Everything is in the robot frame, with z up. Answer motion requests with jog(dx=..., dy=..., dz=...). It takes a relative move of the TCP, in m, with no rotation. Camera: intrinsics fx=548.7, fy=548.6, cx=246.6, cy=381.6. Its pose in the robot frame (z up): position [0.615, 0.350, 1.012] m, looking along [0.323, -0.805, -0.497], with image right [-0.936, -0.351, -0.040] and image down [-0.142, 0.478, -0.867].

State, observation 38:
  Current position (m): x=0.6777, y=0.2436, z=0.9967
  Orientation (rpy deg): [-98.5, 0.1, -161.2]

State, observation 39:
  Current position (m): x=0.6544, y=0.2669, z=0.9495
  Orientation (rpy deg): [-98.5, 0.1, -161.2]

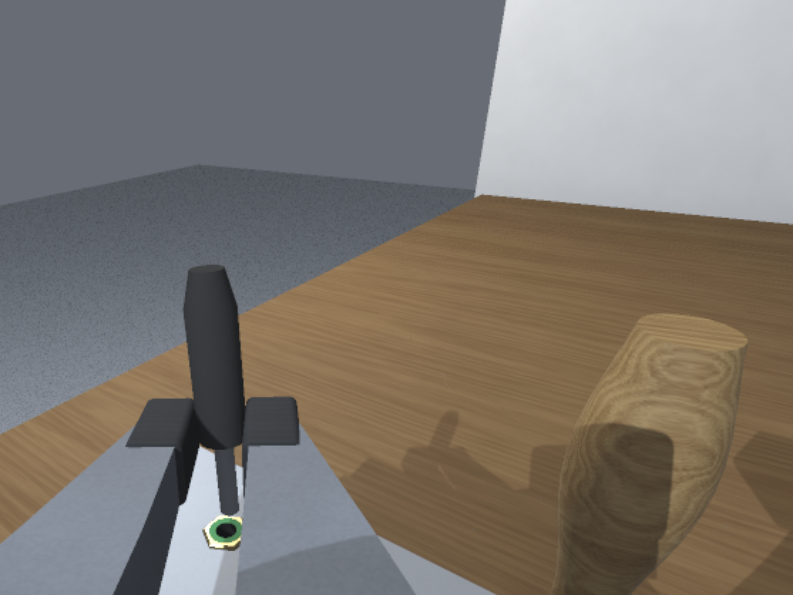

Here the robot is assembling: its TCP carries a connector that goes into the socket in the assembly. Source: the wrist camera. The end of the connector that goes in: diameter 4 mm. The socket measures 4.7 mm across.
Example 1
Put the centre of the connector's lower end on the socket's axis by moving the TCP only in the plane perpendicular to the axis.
jog(dx=0.0024, dy=-0.0023, dz=0.0000)

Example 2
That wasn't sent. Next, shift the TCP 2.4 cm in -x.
jog(dx=-0.0240, dy=0.0000, dz=0.0000)

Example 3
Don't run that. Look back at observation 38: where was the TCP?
x=0.6777, y=0.2436, z=0.9967

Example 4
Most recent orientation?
[-98.5, 0.1, -161.2]
